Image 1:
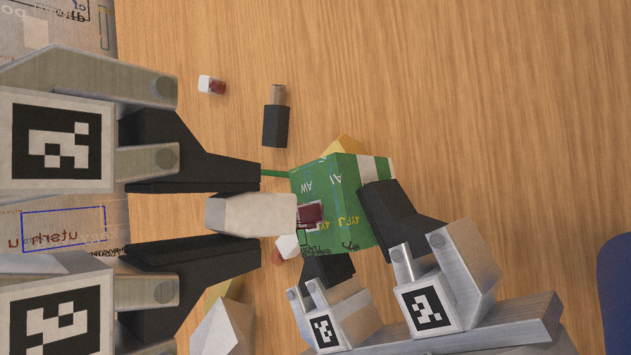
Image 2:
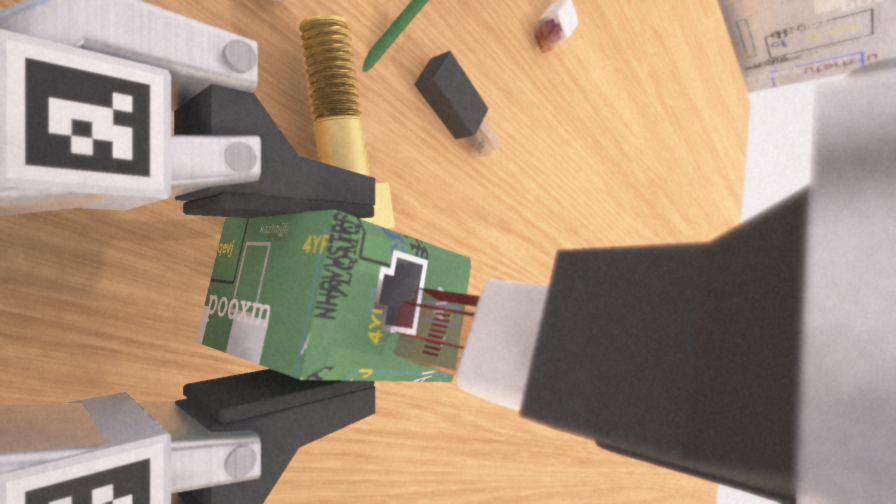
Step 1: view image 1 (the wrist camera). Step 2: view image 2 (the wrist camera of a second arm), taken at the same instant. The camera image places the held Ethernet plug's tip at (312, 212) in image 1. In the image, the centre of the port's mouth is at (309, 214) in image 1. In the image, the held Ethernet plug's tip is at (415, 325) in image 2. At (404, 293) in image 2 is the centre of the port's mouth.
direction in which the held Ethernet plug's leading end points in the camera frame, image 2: [-0.78, -0.06, 0.62]
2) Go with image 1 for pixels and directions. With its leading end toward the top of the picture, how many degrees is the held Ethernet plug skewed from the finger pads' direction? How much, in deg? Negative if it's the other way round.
-3
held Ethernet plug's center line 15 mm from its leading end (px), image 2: (490, 341)
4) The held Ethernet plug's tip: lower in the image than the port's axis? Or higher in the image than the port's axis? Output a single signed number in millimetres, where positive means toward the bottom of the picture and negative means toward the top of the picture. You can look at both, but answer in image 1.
-1
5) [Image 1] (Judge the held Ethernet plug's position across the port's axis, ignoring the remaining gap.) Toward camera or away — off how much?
5 mm toward the camera.
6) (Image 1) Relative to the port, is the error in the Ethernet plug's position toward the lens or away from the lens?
Toward the lens
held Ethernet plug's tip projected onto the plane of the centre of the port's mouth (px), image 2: (399, 323)
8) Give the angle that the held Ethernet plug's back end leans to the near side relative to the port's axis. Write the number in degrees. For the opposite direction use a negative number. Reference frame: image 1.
1
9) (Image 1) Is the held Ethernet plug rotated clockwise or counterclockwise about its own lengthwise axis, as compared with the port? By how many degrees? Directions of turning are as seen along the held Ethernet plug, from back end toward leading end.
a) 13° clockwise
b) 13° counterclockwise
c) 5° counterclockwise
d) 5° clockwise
a
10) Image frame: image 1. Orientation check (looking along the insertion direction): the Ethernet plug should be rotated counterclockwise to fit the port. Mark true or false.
True
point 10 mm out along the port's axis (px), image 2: (447, 298)
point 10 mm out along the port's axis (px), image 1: (290, 215)
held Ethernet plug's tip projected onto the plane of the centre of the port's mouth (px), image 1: (319, 211)
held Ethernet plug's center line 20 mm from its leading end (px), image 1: (268, 212)
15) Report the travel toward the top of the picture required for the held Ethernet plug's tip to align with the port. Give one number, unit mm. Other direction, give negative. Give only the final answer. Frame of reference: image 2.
5
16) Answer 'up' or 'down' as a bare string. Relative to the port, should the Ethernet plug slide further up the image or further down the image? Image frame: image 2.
up
